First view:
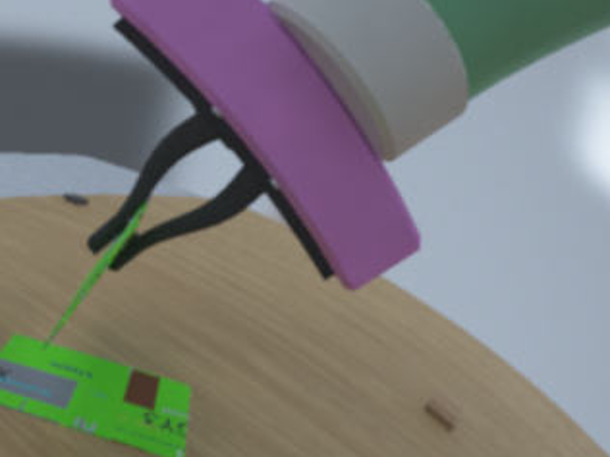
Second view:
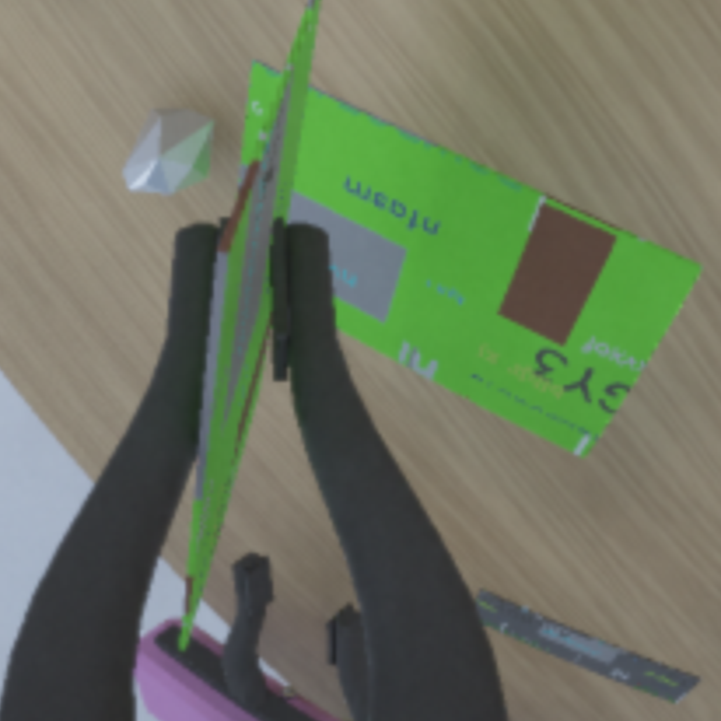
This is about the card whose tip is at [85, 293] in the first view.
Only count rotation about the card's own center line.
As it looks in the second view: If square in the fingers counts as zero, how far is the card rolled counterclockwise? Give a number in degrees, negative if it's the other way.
-12
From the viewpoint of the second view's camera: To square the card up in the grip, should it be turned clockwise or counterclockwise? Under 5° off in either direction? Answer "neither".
counterclockwise
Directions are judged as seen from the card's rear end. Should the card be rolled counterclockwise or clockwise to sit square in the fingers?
counterclockwise
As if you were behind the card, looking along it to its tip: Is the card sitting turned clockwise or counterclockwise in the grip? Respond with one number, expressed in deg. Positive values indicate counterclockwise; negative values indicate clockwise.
-12
